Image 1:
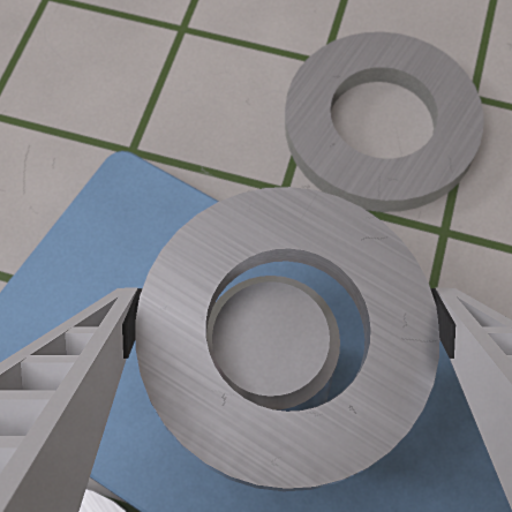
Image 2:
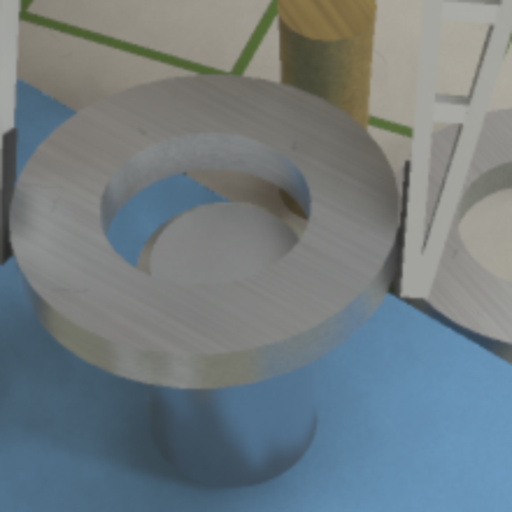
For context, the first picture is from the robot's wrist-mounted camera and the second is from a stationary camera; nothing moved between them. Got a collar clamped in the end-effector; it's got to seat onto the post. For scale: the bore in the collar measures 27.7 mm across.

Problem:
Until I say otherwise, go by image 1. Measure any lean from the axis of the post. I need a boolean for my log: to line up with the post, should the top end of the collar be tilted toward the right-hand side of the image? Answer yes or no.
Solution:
no
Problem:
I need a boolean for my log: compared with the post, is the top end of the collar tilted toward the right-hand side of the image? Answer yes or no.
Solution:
yes
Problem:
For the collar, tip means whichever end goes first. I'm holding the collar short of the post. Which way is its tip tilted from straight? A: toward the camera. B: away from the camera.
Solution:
B
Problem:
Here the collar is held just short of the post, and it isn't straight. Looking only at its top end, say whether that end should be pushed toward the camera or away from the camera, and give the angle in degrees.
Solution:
Away from the camera, 3.5°
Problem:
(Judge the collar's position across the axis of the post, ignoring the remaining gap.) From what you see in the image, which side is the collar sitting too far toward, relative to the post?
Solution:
The right
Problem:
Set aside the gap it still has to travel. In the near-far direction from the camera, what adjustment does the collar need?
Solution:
Move it farther from the camera.
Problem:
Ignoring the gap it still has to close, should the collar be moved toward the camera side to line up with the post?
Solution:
No
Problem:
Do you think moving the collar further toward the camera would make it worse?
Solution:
Yes
